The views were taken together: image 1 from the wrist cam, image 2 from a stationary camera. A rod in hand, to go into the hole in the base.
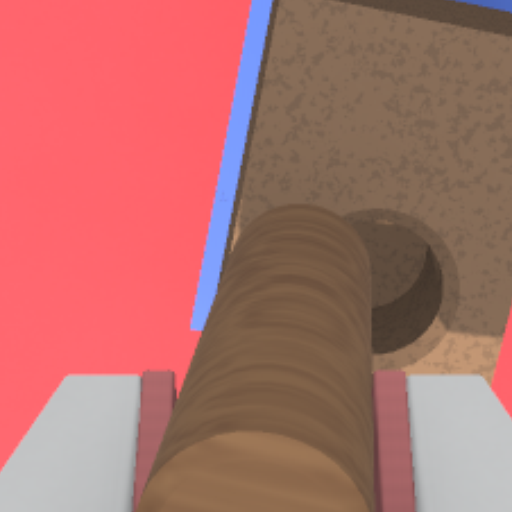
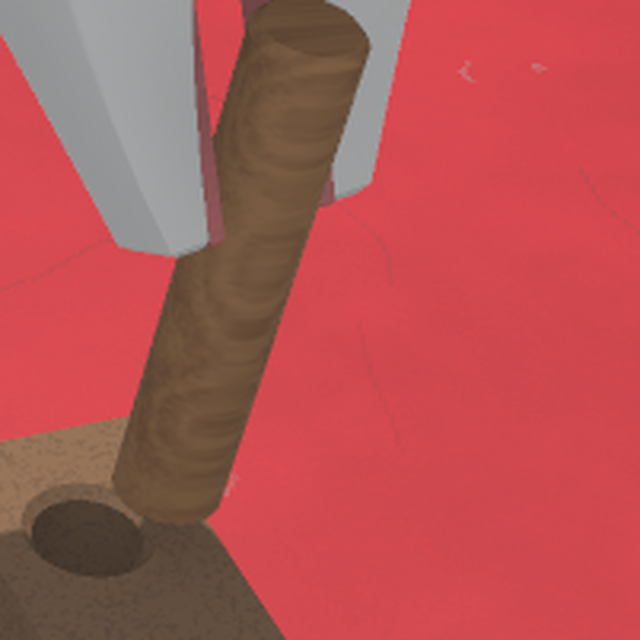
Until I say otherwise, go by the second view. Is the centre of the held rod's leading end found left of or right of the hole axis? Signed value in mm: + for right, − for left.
8.0
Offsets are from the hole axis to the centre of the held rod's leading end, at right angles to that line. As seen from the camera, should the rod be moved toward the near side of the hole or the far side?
near
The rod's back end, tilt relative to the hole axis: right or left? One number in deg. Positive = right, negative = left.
3
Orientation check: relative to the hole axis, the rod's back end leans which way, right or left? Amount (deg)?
3 deg right
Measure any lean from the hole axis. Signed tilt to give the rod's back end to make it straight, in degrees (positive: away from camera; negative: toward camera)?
-2°
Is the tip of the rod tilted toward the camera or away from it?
toward
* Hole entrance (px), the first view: (375,292)
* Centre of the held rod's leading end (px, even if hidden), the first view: (299,271)
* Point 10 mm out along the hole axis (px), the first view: (381,319)
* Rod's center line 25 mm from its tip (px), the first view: (287,342)
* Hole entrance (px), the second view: (89,529)
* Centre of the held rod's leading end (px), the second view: (164,494)
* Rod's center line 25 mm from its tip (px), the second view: (214,334)
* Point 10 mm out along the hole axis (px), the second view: (103,469)
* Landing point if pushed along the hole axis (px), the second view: (156,527)
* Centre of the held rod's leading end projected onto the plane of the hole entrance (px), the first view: (299,258)
